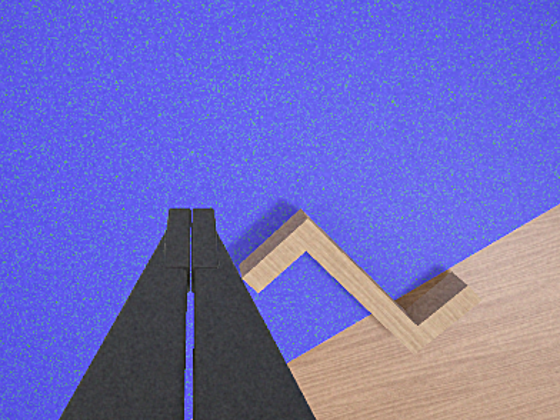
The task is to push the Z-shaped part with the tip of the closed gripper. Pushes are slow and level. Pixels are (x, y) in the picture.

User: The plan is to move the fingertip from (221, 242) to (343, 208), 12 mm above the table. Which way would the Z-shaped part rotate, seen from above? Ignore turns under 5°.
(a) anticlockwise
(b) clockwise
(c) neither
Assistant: b
